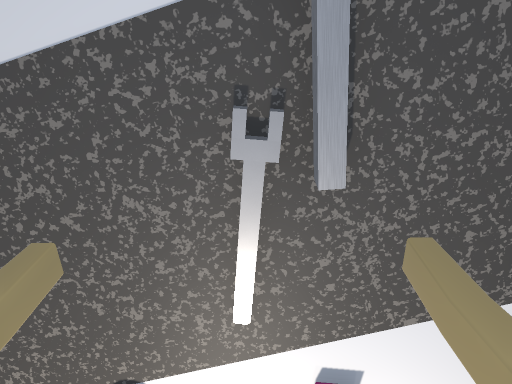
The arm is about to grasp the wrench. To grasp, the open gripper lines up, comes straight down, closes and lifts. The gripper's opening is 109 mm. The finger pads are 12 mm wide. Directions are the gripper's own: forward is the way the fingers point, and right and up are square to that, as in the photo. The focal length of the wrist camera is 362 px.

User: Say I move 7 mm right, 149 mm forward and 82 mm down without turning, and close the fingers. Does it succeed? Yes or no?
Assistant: Yes

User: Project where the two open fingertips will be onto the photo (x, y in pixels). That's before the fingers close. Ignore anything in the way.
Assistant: [188, 236] and [327, 234]
